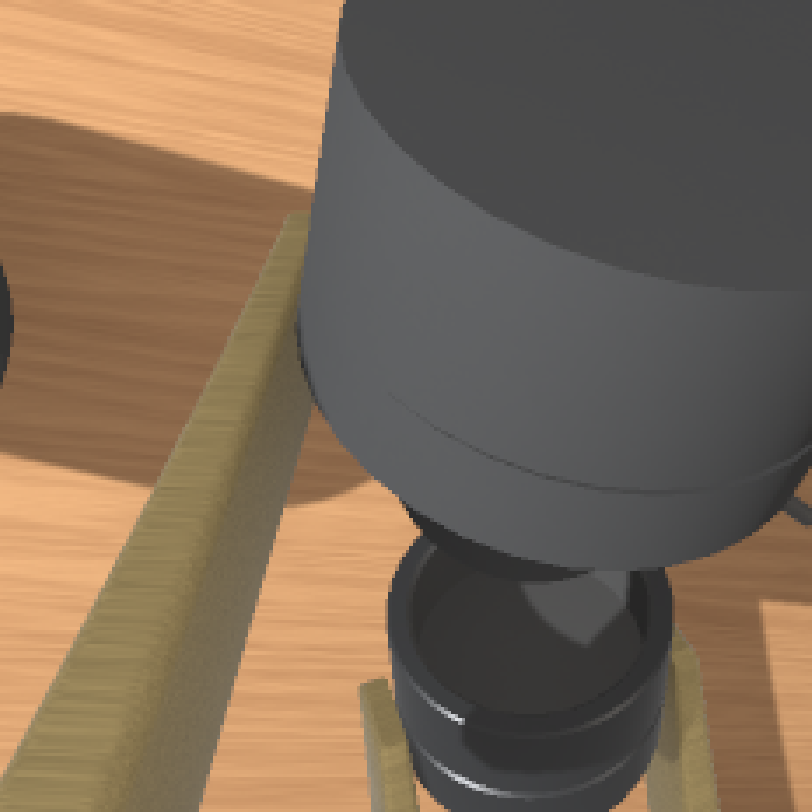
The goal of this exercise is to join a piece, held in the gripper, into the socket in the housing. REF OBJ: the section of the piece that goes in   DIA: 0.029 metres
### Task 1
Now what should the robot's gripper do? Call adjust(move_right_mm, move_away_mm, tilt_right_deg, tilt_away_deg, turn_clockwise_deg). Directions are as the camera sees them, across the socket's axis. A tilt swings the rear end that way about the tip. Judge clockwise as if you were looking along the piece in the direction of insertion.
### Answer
adjust(1.4, 1.7, -13, 2, 0)
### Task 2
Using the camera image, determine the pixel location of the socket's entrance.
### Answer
[530, 600]
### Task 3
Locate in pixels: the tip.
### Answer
[518, 471]
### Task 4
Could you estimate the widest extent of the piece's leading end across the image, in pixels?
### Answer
254 px
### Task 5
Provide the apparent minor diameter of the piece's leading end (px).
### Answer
198 px
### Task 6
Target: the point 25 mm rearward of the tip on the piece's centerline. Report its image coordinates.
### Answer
[576, 308]
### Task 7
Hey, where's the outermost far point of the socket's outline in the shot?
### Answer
[530, 505]
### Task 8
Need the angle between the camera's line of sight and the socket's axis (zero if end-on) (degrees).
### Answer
35 deg
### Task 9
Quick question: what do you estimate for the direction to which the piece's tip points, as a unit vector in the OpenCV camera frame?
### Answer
[-0.24, 0.75, 0.61]
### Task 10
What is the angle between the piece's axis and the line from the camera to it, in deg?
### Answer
40 deg
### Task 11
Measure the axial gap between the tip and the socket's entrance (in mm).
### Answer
26 mm
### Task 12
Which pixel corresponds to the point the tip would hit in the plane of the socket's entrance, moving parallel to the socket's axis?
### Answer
[519, 612]
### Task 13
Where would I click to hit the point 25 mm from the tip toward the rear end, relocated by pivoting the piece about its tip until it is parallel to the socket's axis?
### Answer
[518, 296]
